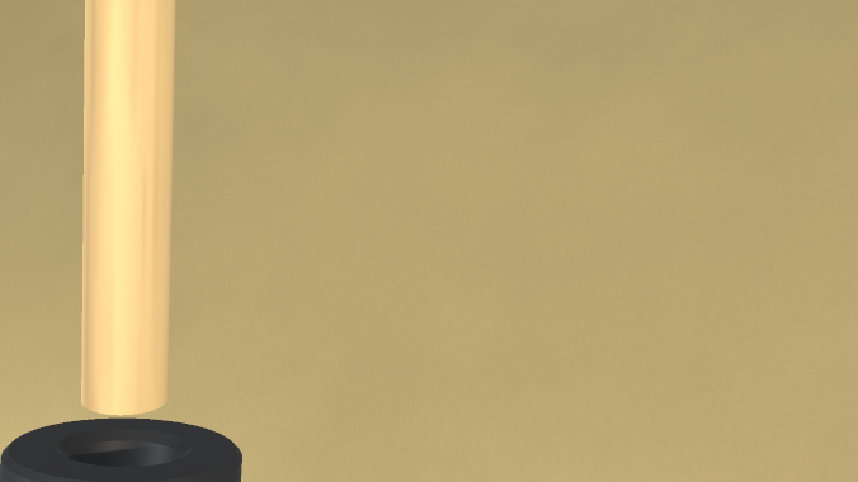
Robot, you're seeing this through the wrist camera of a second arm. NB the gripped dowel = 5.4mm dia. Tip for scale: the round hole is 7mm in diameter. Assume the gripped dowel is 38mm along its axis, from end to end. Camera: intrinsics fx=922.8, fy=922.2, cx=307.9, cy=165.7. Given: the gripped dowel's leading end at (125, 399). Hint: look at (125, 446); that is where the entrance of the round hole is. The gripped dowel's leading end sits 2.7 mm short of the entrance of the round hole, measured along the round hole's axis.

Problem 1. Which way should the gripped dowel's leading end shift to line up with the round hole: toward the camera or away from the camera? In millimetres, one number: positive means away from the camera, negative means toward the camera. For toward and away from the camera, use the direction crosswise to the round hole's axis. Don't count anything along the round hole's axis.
-0.9
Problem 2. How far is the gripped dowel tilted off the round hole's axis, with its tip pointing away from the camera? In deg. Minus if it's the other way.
+7
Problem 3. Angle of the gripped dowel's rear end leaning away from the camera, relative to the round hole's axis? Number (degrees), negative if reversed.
-7
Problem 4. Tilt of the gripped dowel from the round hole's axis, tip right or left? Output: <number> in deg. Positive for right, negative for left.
+3
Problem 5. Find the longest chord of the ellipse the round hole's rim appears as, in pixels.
114 px
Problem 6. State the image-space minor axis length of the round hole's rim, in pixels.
32 px
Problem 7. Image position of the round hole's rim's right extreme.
(181, 446)
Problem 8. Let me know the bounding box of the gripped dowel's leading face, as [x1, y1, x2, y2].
[81, 384, 168, 415]
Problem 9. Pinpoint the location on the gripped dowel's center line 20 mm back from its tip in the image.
(129, 81)
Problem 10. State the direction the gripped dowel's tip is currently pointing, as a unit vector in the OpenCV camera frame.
[-0.03, 0.99, 0.11]
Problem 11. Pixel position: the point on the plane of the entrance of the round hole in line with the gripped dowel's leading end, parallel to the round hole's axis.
(122, 442)
